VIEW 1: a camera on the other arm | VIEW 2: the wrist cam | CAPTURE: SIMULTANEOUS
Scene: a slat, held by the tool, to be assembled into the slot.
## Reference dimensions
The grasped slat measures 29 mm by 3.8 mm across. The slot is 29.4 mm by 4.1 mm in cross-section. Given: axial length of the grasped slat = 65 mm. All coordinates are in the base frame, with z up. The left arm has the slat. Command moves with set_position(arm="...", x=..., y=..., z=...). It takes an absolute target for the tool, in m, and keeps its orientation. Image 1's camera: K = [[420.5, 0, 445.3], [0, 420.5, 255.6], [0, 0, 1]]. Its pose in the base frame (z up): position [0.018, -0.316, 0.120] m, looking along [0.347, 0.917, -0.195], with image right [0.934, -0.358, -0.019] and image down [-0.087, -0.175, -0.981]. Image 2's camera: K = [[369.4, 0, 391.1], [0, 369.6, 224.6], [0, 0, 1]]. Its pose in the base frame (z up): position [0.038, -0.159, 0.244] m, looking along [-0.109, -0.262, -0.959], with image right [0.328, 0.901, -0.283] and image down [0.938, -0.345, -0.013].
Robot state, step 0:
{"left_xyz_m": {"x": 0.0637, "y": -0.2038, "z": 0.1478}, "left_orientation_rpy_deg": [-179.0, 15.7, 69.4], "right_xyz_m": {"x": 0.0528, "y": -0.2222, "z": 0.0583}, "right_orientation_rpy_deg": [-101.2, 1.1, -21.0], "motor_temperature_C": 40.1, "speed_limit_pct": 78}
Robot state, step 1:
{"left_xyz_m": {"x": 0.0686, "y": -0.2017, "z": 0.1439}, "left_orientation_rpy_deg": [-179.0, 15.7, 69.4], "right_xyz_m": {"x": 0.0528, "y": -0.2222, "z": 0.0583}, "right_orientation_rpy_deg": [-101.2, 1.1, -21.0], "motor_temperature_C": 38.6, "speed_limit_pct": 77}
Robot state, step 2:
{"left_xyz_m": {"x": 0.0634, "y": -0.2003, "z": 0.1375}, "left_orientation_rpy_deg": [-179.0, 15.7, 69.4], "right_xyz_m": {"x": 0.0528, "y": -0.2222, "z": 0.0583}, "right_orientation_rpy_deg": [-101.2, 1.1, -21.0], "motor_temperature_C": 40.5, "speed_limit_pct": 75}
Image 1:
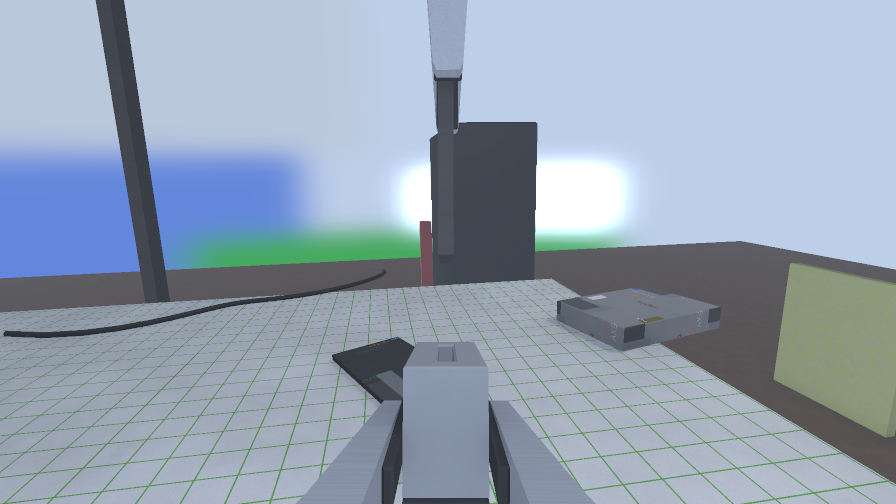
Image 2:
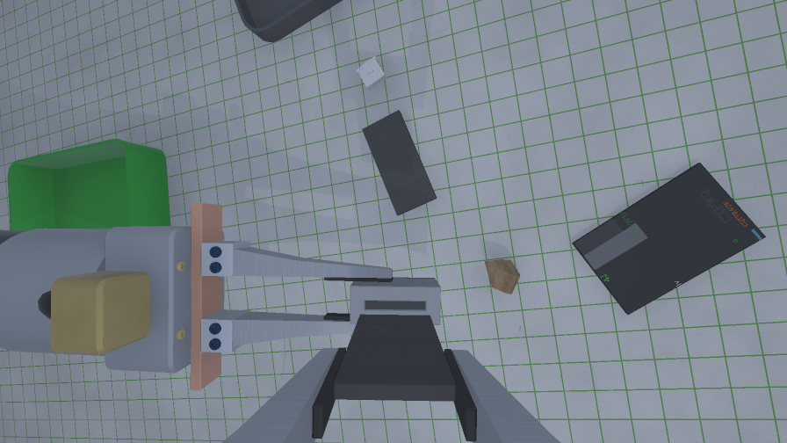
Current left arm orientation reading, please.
[-179.0, 15.7, 69.4]
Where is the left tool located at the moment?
{"x": 0.0634, "y": -0.2003, "z": 0.1375}
